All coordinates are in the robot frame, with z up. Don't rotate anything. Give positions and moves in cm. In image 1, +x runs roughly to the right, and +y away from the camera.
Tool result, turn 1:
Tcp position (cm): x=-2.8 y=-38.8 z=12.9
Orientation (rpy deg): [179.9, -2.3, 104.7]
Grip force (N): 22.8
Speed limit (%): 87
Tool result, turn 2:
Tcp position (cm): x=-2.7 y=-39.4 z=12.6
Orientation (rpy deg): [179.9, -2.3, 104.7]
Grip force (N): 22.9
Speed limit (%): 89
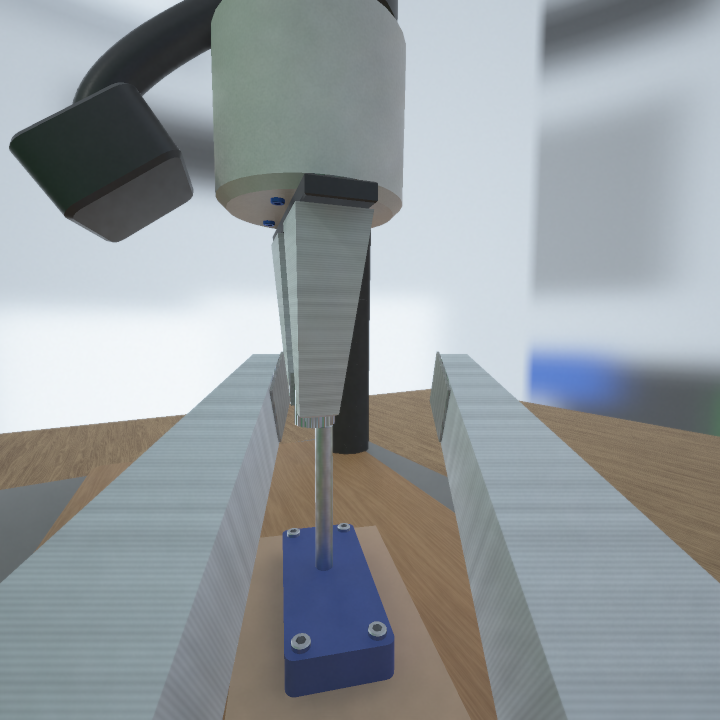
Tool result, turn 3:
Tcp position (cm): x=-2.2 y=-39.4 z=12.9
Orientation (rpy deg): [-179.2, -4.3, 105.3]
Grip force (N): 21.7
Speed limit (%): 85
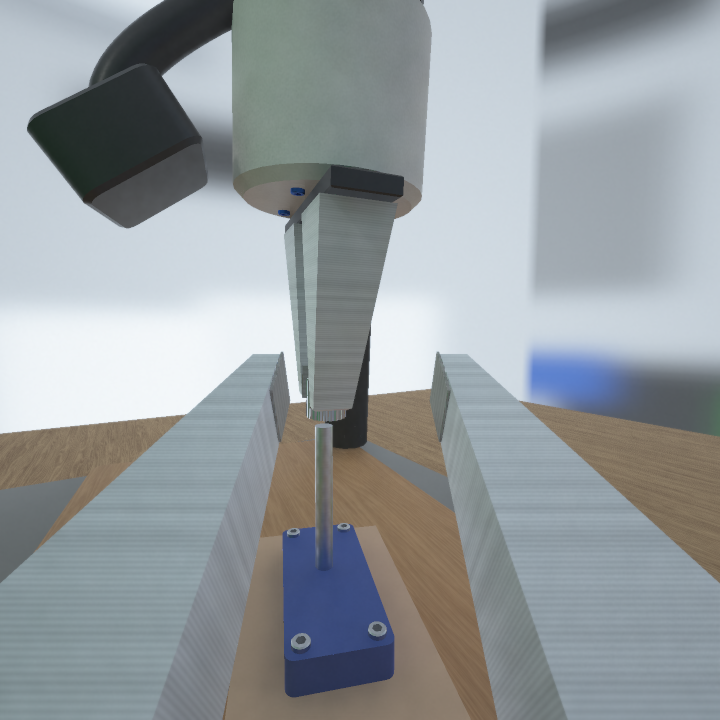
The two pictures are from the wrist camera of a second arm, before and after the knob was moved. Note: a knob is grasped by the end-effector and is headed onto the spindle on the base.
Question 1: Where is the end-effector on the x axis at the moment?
-2.2

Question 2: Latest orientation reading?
[-179.2, -4.3, 105.3]

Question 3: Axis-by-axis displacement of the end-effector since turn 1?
x=0.6 y=-0.6 z=0.0
